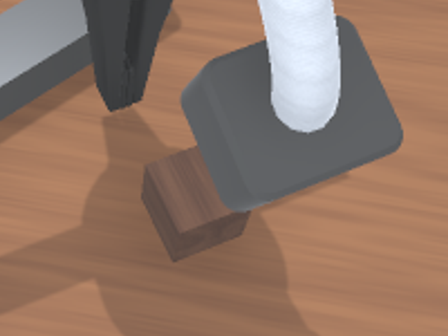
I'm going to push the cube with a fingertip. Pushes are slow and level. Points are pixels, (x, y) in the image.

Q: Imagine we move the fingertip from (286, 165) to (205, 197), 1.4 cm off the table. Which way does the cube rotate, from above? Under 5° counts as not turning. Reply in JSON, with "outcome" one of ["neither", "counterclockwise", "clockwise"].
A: {"outcome": "neither"}
